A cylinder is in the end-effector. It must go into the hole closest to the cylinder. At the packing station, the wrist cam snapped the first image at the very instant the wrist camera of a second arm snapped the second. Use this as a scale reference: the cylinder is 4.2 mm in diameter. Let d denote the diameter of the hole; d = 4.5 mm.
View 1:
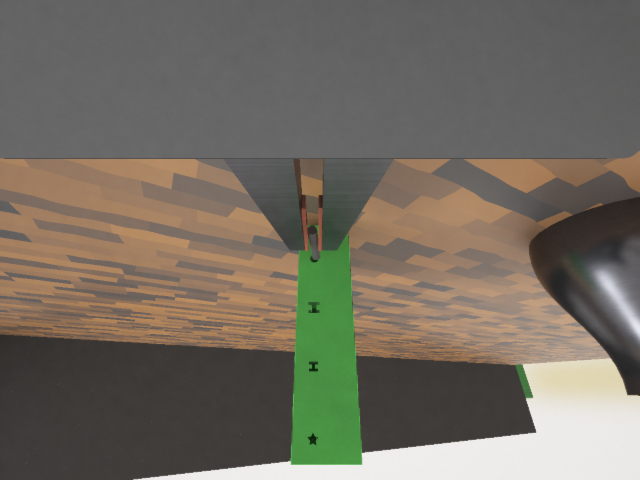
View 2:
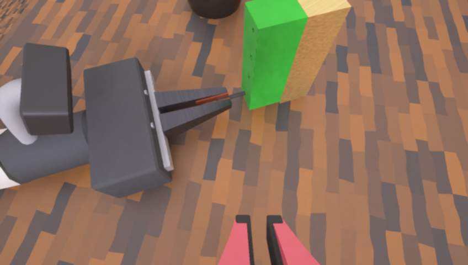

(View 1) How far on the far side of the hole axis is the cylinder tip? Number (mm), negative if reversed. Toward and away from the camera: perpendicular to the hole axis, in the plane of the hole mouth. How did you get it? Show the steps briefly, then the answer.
View 1: tip at (316, 256), hole at (314, 258)
View 2: tip at (244, 92), hole at (247, 93)
Let g be the gap along the axis, d the offset away from view 1's camera, and s the offset to the right in view 1
s ≈ 1.1 mm
In view 1 it looks 1.1 mm out along the axis: 0.42 g + 0.91 d - 0.01 s = 1.1
In view 2 it looks 2.7 mm out along the axis: 0.97 g + 0.19 d + 0.12 s = 2.7
Solving: g = 2.6 mm, d = 0.0 mm
=> 0.0
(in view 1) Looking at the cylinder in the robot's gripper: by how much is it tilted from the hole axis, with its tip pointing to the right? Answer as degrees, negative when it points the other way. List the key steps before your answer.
Tip at (316, 256)
20 mm back along its center line: (313, 239)
If it were straight, that would be at (316, 237)
The difference has a component of 2.6 px to the left
At about 2.27 px/mm, that's 2.6 / 2.27 = 1.1 mm
Its tail end leans asin(1.1 / 20) = 3° that way, so its tip points to the right
=> 3
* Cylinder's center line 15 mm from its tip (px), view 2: (230, 97)
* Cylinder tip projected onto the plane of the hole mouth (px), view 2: (247, 92)
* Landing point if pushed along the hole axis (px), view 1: (316, 258)
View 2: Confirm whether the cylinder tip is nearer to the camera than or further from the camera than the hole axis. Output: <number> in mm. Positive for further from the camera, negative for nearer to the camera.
0.6
